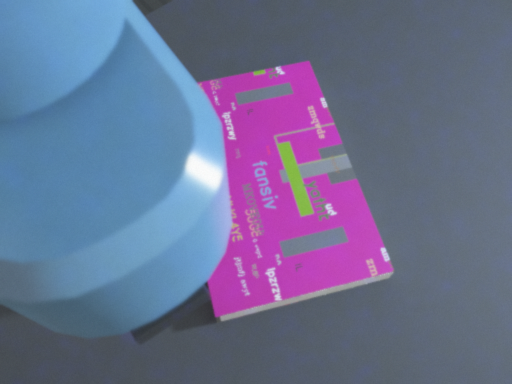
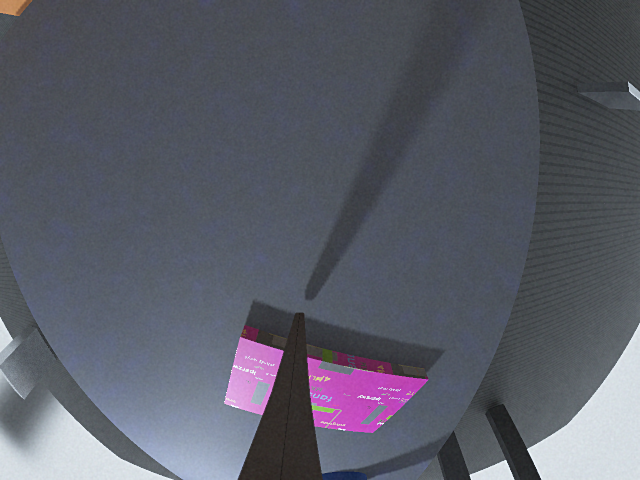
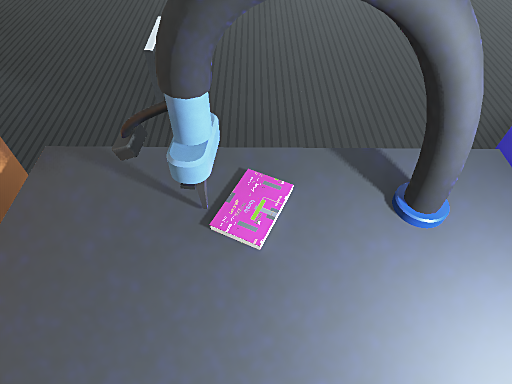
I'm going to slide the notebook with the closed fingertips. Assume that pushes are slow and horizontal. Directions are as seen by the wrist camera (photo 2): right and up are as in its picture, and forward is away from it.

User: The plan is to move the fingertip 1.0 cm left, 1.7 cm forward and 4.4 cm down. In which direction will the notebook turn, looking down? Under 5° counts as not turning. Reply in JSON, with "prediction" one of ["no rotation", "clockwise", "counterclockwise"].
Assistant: {"prediction": "counterclockwise"}
